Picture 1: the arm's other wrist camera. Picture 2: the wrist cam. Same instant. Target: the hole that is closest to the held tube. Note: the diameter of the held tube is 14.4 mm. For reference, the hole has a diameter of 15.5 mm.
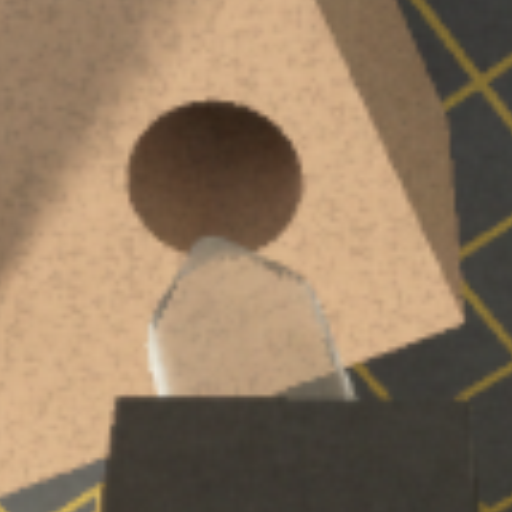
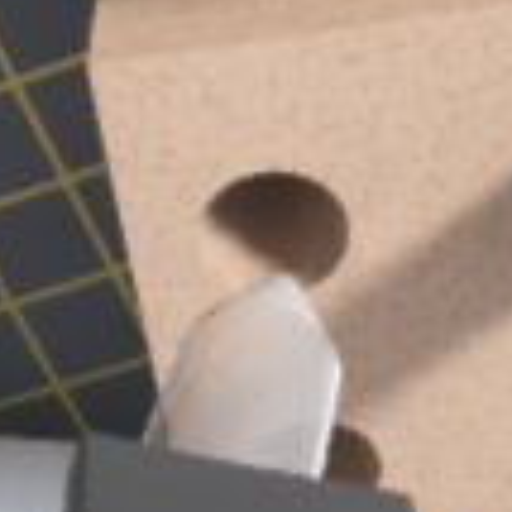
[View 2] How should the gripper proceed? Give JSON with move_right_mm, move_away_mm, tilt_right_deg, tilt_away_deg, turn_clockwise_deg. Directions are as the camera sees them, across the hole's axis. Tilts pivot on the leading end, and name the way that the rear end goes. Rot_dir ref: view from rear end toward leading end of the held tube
{"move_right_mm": -0.2, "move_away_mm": 0.9, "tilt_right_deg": 11, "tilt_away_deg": 3, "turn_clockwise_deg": 0}
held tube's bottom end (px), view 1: (211, 255)
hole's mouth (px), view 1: (214, 181)
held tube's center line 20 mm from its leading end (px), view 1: (251, 385)
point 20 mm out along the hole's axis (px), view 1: (205, 304)
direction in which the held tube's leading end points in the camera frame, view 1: [-0.19, -0.63, 0.76]
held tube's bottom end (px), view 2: (279, 289)
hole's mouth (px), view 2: (273, 235)
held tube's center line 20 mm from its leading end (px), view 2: (244, 415)
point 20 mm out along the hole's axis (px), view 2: (282, 357)
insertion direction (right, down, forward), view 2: [0.00, -0.35, 0.94]
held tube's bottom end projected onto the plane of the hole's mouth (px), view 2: (275, 228)
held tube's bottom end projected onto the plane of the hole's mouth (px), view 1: (216, 191)
